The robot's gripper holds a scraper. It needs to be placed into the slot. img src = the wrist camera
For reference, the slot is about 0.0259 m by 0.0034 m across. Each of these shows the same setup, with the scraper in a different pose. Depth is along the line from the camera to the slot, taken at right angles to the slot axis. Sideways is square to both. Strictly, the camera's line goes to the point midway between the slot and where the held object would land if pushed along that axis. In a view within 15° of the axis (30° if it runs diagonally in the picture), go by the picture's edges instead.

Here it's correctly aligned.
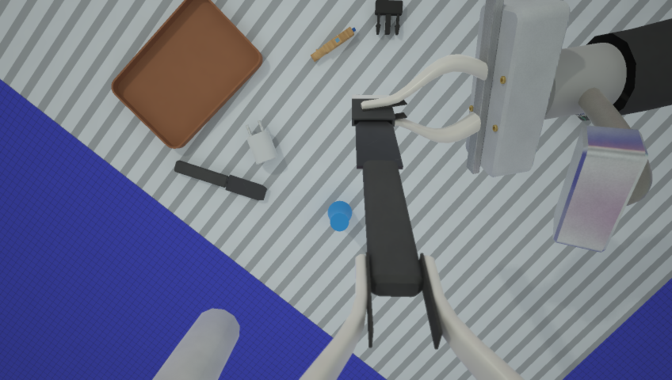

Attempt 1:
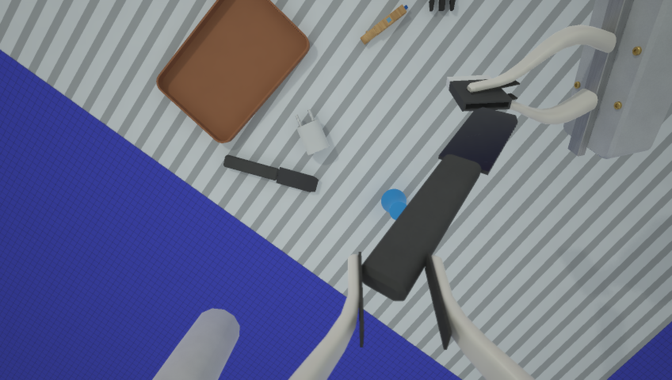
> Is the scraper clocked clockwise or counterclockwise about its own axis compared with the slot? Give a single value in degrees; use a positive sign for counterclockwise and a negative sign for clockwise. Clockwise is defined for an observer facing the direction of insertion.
-3
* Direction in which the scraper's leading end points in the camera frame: [0.58, -0.57, 0.59]
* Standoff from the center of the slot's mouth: 12.7 mm

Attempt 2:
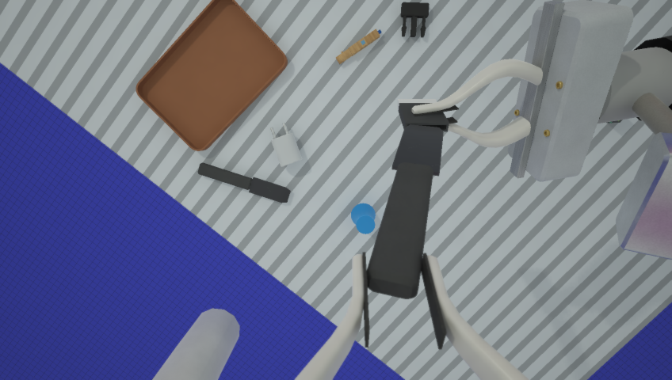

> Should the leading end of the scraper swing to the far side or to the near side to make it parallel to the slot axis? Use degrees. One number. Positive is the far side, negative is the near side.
-8

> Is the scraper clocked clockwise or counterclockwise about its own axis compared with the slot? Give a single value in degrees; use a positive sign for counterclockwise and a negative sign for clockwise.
0
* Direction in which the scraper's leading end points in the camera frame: [0.29, -0.54, 0.79]
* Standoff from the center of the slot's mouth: 2.8 mm

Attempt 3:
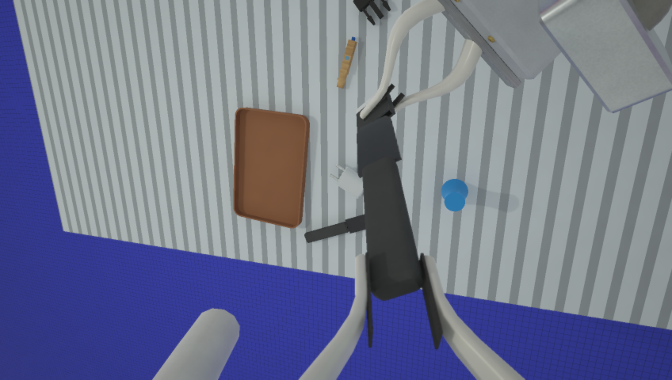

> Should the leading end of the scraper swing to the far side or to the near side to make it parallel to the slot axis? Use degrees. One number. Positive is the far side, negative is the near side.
0

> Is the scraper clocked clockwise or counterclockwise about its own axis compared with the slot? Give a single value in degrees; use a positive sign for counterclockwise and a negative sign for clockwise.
-14
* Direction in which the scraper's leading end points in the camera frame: [0.03, -0.57, 0.82]
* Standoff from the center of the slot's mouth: 4.4 mm

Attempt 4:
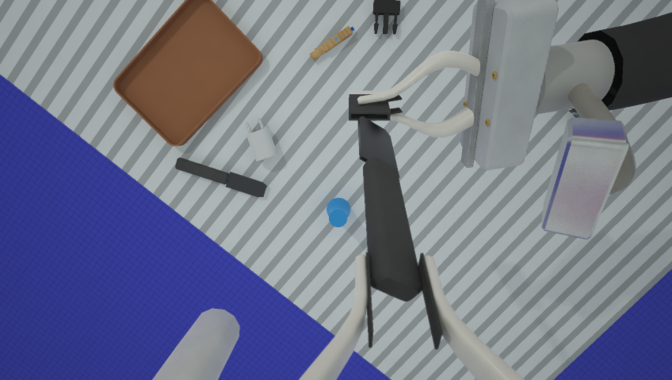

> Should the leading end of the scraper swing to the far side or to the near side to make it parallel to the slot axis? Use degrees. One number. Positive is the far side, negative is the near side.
0

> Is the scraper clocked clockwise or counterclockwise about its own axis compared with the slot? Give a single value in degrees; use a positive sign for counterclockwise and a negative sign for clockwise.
-32
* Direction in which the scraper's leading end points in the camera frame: [0.04, -0.56, 0.83]
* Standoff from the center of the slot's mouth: 9.2 mm

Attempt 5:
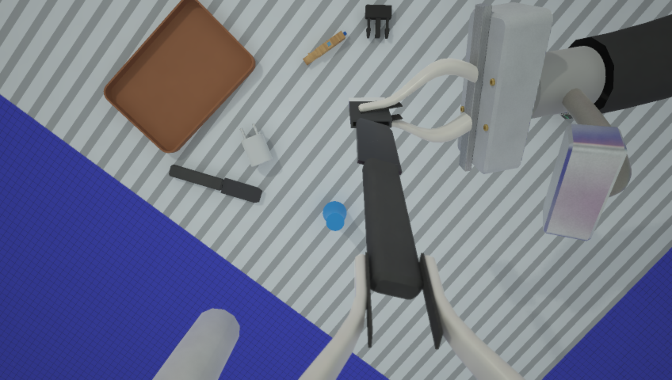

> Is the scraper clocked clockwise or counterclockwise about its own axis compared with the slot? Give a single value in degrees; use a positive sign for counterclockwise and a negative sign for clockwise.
-17
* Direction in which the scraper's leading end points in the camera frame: [0.03, -0.57, 0.82]
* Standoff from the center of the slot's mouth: 9.6 mm

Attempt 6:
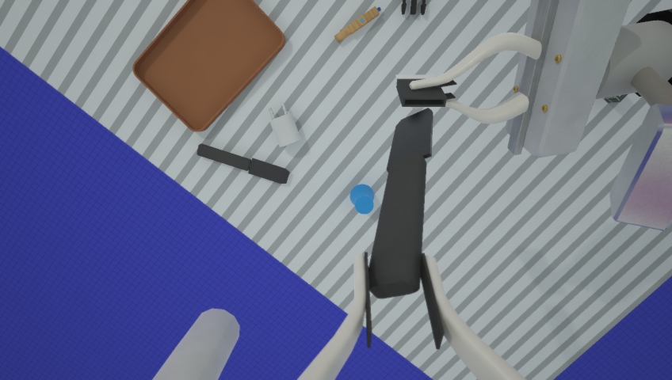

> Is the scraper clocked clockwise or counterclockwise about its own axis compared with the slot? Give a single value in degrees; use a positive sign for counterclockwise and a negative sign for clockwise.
+32
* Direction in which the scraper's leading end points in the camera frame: [0.23, -0.60, 0.77]
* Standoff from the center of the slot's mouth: 10.5 mm

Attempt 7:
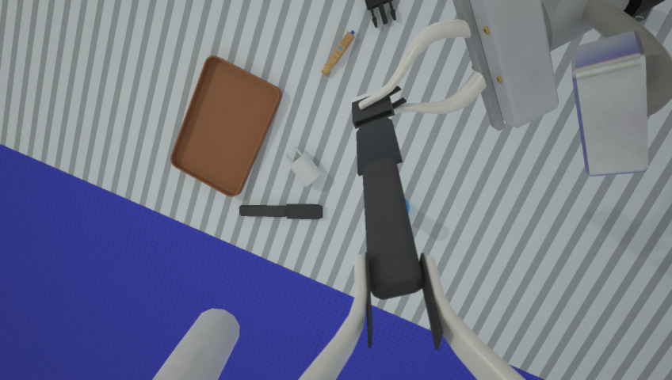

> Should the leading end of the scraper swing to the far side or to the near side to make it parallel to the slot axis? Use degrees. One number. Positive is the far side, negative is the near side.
0

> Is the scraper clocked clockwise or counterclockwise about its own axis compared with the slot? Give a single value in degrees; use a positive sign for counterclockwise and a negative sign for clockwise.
0
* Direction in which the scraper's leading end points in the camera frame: [0.04, -0.56, 0.82]
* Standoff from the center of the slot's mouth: 7.4 mm
